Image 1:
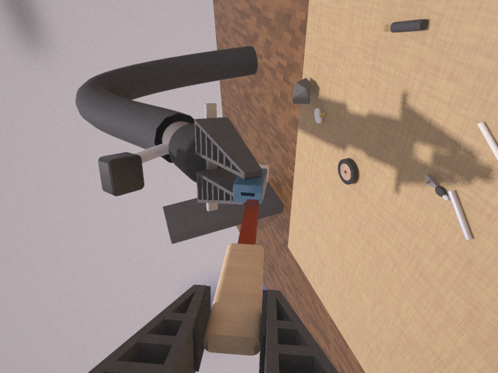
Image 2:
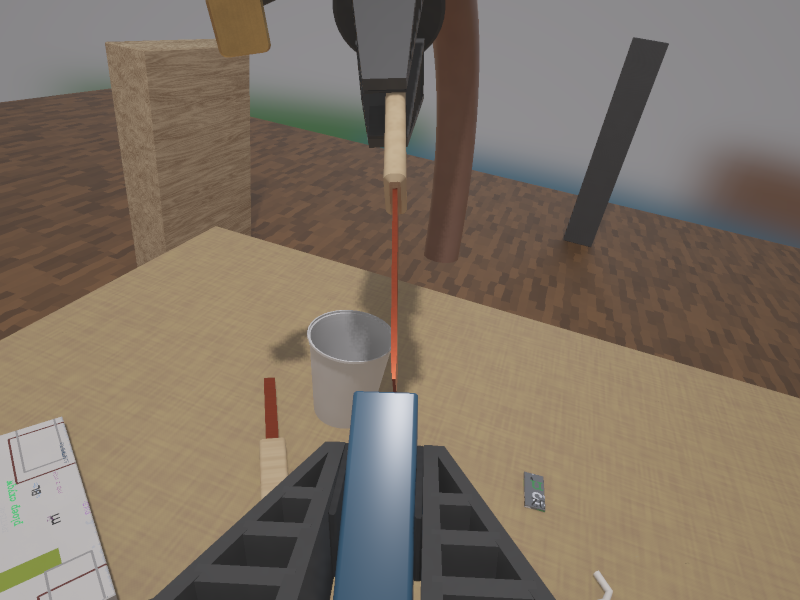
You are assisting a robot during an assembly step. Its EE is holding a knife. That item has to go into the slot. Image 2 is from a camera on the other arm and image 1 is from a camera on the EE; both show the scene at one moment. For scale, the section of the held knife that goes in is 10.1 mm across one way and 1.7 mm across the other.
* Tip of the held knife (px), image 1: x=253, y=200
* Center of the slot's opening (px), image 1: x=247, y=194
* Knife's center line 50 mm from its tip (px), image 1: x=248, y=228
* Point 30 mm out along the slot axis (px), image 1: x=241, y=210
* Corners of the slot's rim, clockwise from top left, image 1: x=240, y=192, x=254, y=193, x=254, y=196, x=240, y=195
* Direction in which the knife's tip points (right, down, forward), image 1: [0.07, -0.32, 0.95]
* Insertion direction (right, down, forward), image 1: [0.14, -0.36, 0.92]
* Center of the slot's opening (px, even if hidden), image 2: x=388, y=408
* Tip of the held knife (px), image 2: x=394, y=387
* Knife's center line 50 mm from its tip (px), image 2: x=395, y=250
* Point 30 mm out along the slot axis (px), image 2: x=394, y=308
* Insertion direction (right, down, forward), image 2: [-0.05, 0.85, -0.52]
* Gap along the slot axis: 8 mm
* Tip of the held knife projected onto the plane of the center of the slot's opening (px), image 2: x=392, y=415
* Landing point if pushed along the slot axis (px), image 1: x=254, y=196
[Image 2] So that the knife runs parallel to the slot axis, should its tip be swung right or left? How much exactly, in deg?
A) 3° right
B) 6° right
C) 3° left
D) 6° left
C
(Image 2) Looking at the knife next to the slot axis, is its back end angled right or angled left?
Left
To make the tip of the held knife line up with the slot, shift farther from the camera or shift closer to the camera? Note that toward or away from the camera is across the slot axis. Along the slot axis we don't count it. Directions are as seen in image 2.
Closer
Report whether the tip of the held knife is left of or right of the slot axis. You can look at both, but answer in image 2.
Right
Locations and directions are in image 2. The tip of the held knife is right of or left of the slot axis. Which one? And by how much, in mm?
Right, 1 mm
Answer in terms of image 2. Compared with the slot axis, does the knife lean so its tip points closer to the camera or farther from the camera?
Closer
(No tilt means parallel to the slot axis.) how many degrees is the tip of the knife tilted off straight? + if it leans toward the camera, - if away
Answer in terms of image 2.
+4°
